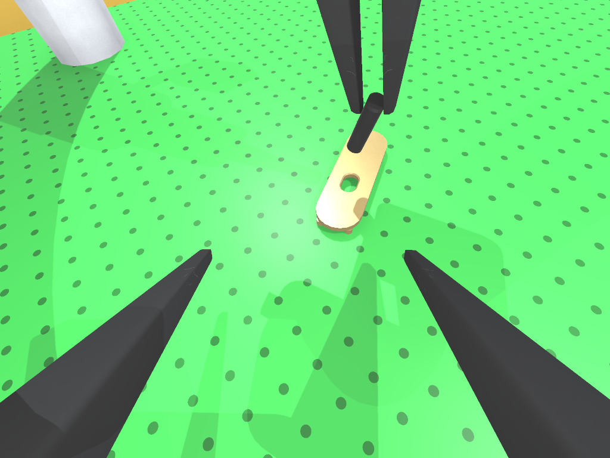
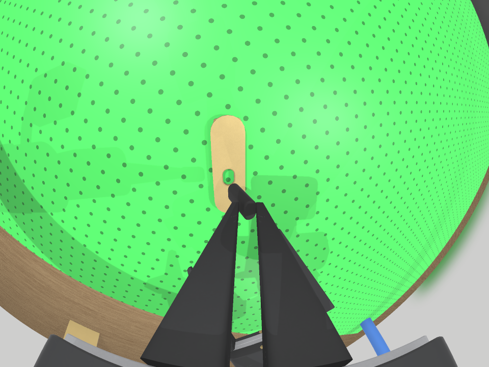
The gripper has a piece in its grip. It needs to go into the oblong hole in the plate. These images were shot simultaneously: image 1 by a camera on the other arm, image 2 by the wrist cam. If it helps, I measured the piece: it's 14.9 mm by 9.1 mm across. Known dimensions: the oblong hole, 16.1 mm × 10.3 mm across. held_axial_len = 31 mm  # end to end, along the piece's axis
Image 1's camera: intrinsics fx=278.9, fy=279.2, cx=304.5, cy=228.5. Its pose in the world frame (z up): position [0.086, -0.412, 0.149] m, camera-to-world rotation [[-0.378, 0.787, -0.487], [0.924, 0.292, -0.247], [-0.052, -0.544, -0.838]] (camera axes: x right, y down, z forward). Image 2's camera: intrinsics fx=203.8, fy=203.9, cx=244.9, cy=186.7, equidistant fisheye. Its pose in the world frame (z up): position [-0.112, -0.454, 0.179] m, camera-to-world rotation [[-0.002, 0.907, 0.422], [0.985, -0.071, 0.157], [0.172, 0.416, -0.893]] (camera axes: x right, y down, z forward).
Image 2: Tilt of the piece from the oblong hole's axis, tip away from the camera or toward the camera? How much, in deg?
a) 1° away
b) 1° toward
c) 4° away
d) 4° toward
d
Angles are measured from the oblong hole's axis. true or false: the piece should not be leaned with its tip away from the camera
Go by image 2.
false
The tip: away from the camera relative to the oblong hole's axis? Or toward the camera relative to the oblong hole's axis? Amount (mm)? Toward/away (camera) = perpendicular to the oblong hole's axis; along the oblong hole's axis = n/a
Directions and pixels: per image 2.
Toward, 0.8 mm
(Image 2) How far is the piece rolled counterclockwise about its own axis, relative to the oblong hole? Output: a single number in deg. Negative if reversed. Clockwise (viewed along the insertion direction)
0
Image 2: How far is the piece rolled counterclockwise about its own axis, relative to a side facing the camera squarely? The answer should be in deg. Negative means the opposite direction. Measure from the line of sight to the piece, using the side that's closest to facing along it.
-35
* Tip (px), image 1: (355, 145)
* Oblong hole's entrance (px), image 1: (349, 182)
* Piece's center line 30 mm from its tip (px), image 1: (376, 101)
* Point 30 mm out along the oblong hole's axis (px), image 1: (354, 146)
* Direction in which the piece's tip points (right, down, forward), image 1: [-0.18, 0.43, 0.88]
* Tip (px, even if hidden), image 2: (233, 191)
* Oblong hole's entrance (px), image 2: (228, 177)
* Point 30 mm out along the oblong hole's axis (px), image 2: (232, 192)
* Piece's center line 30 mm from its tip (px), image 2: (250, 210)
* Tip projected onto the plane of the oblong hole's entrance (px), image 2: (229, 176)
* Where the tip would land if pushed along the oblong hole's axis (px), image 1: (350, 181)
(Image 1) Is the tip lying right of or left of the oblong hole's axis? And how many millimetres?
Right, 0.6 mm
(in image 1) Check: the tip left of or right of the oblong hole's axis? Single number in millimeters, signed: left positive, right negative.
-0.6
